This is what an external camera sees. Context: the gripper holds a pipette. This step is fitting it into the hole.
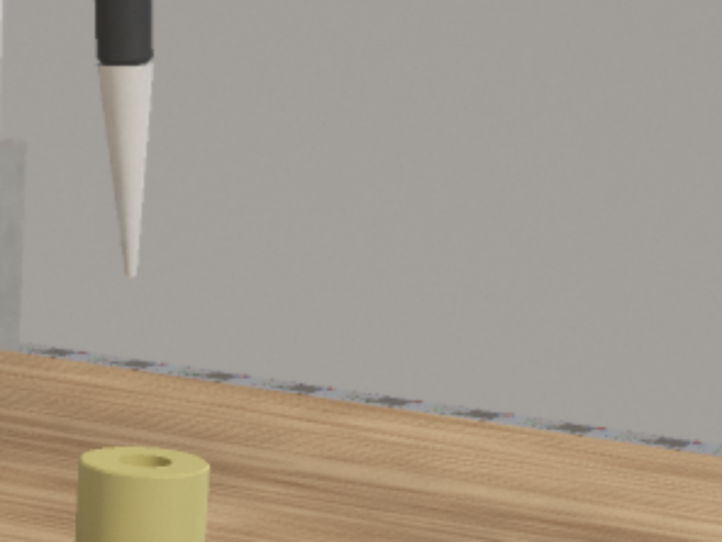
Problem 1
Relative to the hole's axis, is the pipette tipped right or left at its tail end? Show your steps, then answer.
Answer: Leading end at (130, 275)
30 mm back along its center line: (125, 92)
If it were straight, that would be at (140, 91)
The difference has a component of 14.2 px left
At about 6.15 px/mm, that's 14.2 / 6.15 = 2.3 mm
Its tail end leans asin(2.3 / 30) = 4° that way, so its leading end points right
Answer: Left
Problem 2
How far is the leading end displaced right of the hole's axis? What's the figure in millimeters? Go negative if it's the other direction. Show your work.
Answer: Leading end at (130, 275), hole at (144, 460)
Gap along the axis ≈ 32.1 mm
Pushed straight in, it lands at (121, 464)
Its miss has a component of 22.7 px left
Scale that way ≈ 5.84 px/mm
Offset = 22.7 / 5.84 = 3.9 mm
Answer: -3.9
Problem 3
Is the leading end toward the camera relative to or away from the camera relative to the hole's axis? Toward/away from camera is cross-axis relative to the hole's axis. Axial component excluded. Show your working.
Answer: Leading end at (130, 275), hole at (144, 460)
Gap along the axis ≈ 32.1 mm
Pushed straight in, it lands at (121, 464)
Its miss has a component of 5.0 px toward the camera
Scale that way ≈ 1.27 px/mm
Offset = 5.0 / 1.27 = 3.9 mm
Answer: Toward
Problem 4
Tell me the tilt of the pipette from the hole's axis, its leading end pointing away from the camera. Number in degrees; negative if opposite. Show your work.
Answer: If it were straight, the pipette would be seen about 82° from end-on
It's seen about 79° from end-on
Its tail end leans 82 - 79 = 3° toward the camera, so its leading end points away from the camera
Answer: 3
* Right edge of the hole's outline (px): (172, 462)
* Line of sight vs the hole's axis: 78°
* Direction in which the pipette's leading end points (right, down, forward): [0.02, 0.94, 0.35]
